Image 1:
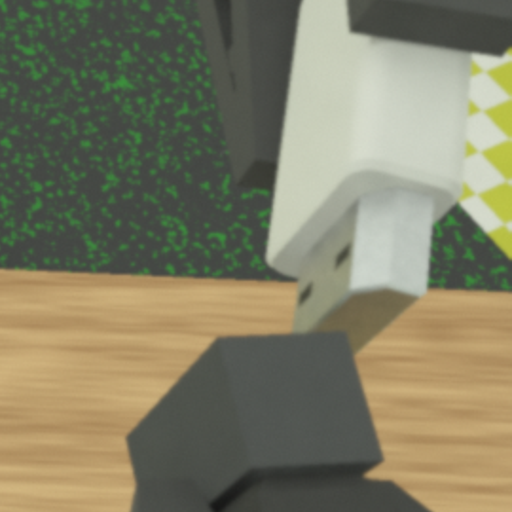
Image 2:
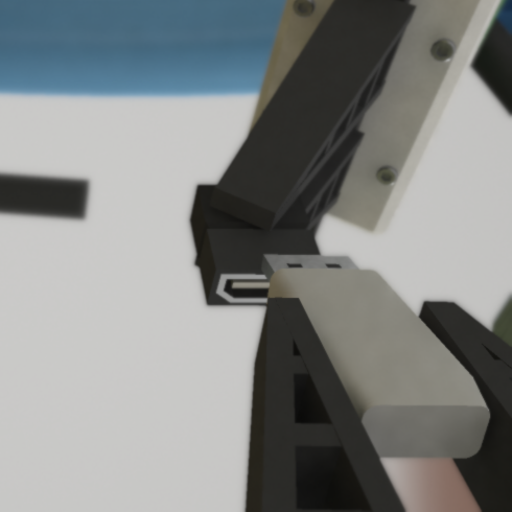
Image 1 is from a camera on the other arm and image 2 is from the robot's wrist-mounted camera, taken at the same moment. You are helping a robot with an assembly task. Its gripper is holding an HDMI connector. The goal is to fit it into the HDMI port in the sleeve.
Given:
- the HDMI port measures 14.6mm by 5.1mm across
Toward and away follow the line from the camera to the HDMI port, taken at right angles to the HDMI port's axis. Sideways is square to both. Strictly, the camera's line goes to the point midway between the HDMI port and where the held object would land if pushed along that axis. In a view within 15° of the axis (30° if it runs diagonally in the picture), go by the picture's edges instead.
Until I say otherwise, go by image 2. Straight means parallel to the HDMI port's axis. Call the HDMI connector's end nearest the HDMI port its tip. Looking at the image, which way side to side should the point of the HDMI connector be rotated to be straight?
Right
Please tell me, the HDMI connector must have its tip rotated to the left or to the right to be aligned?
To the right.
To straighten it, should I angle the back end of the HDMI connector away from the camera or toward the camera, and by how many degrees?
Away from the camera, 19 degrees
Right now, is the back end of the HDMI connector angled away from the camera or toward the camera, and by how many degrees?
Toward the camera, 19 degrees
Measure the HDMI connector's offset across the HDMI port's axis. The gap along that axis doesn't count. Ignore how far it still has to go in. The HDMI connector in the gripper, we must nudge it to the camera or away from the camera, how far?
Away from the camera, 6.2 mm.
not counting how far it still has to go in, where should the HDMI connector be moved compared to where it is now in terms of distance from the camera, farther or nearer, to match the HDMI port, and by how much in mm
farther, 6.2 mm
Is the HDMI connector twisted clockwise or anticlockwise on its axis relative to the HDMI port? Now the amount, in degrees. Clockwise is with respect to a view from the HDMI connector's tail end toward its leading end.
0°
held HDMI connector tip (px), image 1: [347, 330]
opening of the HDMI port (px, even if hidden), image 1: [227, 387]
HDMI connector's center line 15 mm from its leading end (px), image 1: [364, 172]
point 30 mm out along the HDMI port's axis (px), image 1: [145, 70]
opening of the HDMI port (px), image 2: [265, 288]
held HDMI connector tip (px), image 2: [303, 266]
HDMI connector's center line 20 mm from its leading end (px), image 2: [347, 328]
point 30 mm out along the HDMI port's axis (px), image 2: [307, 440]
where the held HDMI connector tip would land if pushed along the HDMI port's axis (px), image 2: [299, 255]
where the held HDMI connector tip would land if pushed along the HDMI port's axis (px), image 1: [356, 362]
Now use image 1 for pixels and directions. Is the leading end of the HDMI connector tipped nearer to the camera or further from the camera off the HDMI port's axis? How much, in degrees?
11° nearer
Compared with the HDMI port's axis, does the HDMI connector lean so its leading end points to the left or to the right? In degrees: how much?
18° left
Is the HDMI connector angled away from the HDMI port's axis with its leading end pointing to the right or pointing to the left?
left
